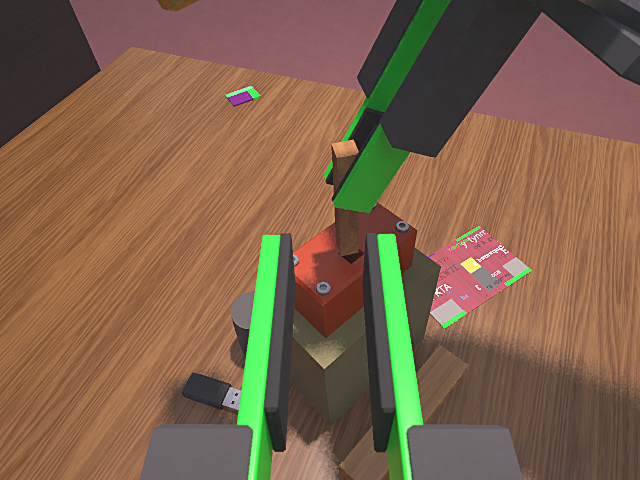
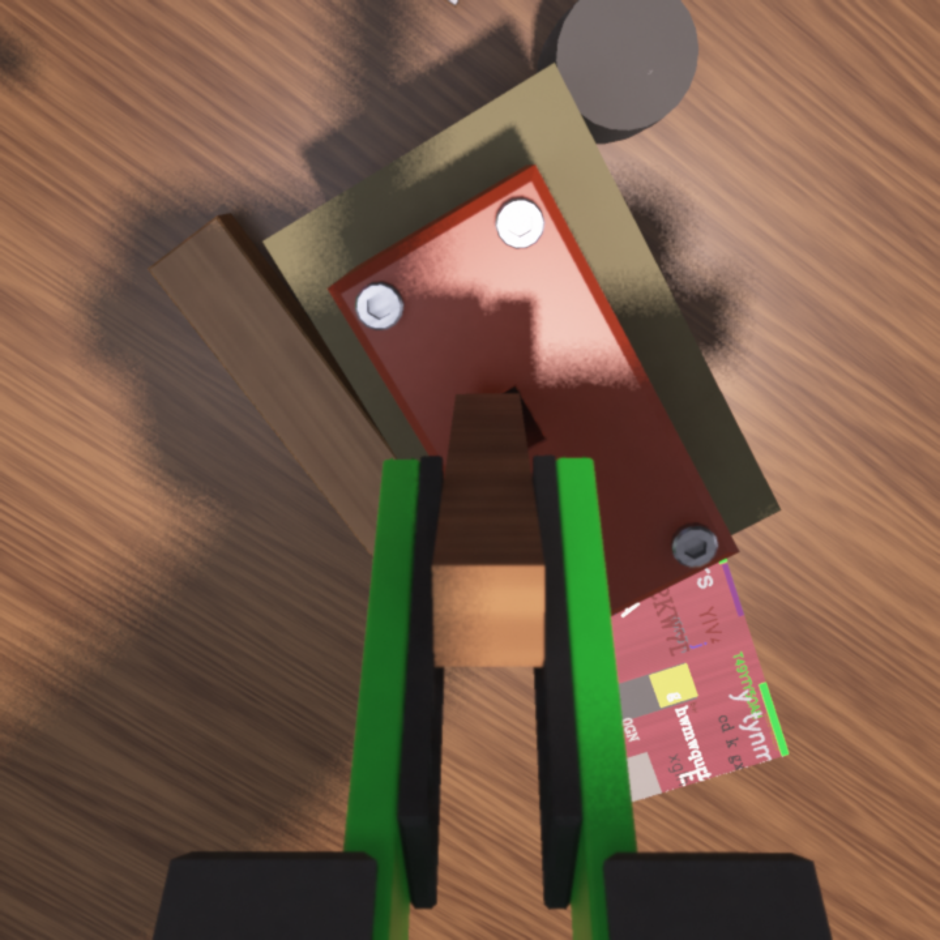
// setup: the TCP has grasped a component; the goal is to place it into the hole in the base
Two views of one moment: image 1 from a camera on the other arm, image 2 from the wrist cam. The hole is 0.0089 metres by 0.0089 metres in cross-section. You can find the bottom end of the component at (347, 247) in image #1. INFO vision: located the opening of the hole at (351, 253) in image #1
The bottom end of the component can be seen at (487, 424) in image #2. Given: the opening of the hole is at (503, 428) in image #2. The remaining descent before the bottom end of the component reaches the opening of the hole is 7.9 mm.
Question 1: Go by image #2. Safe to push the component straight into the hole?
Not yet. Turn the component 29 degrees anticlockwise, as seen from its back end. Move the component 2.2 mm to the right and 2.6 mm toward the bottom of the picture. Then guide it straight in.
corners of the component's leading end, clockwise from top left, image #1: (335, 242), (353, 238), (358, 252), (340, 256)
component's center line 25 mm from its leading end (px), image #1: (346, 210)
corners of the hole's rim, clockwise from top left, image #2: (460, 416), (515, 386), (545, 439), (491, 468)
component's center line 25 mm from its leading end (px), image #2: (488, 482)
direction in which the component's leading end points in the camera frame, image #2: [0.02, -0.30, 0.95]
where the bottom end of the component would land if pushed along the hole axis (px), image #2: (487, 410)
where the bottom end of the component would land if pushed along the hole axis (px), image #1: (347, 257)
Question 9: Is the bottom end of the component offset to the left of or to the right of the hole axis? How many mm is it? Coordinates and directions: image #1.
1.9 mm left
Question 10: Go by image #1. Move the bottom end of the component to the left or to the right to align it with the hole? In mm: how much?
1.9 mm right
